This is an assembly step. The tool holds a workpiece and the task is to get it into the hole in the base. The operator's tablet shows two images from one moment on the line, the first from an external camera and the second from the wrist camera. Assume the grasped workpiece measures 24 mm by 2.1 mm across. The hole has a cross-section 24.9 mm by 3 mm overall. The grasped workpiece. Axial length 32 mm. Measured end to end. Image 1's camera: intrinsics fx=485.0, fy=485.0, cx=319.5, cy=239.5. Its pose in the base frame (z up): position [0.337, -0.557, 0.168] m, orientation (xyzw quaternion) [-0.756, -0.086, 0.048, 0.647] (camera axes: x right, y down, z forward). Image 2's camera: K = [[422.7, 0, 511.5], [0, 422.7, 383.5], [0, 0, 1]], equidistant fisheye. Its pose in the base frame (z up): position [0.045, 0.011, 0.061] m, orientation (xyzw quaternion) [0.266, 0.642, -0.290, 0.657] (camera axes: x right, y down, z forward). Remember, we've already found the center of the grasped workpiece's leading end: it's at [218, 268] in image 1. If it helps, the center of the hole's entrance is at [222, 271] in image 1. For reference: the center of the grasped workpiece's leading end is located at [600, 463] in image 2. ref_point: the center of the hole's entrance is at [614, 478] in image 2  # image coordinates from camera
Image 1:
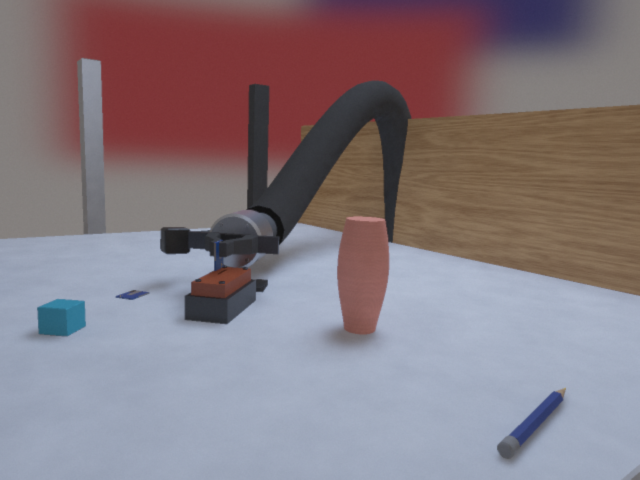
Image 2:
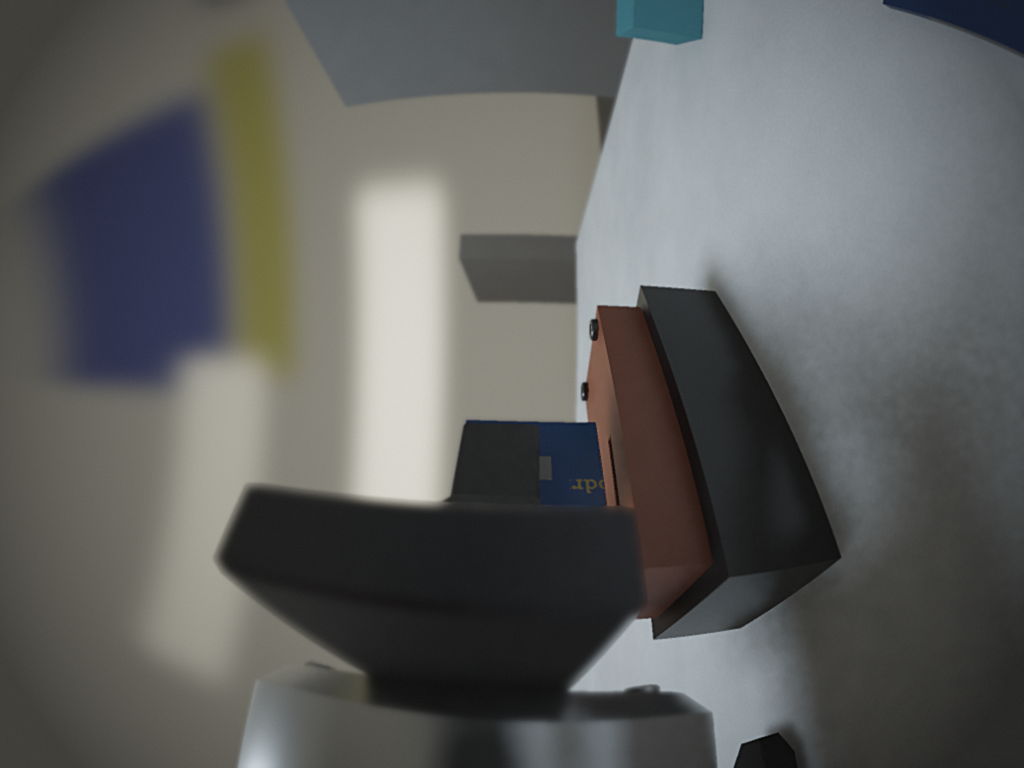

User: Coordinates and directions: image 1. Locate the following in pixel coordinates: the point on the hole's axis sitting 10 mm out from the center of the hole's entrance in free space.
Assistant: [222, 263]
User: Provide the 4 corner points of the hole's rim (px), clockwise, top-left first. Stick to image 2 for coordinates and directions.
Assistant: [610, 433], [621, 522], [619, 529], [608, 441]
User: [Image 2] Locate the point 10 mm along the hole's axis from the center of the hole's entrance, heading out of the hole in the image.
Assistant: [572, 478]
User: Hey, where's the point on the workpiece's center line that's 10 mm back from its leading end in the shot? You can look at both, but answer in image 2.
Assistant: [557, 463]
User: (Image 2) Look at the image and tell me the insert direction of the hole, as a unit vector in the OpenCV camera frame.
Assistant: [1.00, 0.02, -0.03]
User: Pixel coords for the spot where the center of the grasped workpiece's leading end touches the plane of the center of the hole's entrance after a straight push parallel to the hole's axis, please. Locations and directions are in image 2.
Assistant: [616, 463]
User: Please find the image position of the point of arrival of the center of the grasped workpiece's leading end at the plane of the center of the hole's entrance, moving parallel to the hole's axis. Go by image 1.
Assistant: [218, 272]
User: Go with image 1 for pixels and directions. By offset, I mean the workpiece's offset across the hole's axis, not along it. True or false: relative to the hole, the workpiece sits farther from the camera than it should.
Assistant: False
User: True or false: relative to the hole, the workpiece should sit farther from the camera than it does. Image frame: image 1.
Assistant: True
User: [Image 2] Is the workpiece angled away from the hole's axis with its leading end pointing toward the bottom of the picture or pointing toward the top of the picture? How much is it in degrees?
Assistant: 0°
